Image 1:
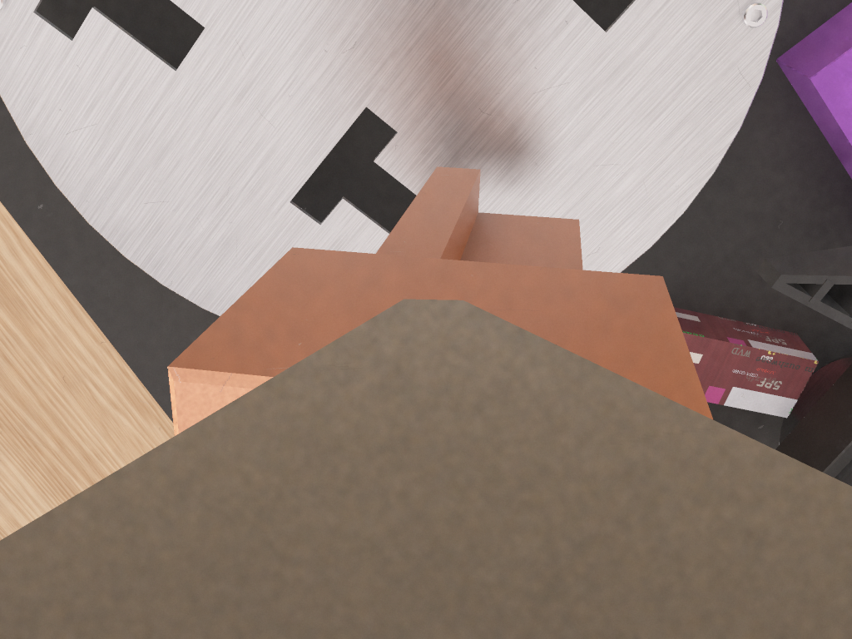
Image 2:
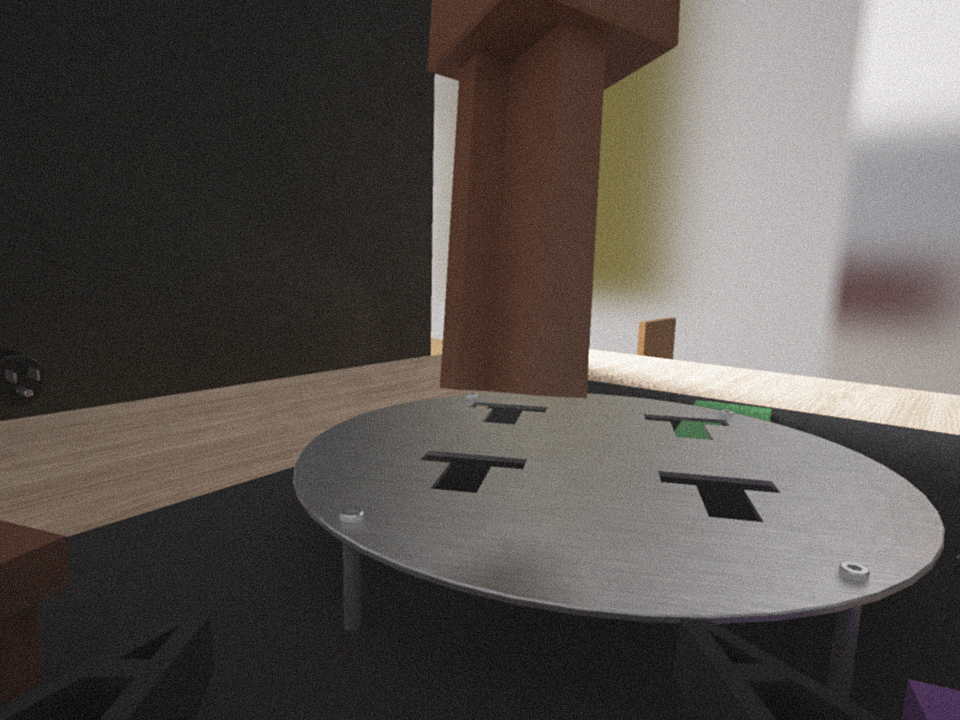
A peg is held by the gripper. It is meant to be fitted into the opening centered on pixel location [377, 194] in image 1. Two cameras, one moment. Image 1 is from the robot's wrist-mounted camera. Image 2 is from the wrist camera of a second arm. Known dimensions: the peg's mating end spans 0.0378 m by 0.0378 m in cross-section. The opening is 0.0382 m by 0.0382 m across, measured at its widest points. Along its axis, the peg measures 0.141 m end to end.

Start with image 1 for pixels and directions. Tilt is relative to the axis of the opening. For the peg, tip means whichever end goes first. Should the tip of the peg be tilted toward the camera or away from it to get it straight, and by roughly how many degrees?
Toward the camera, 7°
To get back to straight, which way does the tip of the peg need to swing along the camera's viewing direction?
Toward the camera
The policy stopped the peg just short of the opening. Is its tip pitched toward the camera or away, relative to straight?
Its tip is pitched away from the camera.
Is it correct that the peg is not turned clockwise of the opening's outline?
Yes
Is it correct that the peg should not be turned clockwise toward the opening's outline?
No
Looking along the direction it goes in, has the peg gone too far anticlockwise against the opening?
Yes
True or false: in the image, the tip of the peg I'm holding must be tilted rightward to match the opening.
False
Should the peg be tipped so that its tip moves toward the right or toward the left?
Its tip should move toward the left.
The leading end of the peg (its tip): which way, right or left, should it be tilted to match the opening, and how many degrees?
Left, 9°
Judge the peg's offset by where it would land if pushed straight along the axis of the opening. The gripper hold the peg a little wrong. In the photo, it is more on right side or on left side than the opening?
Right side
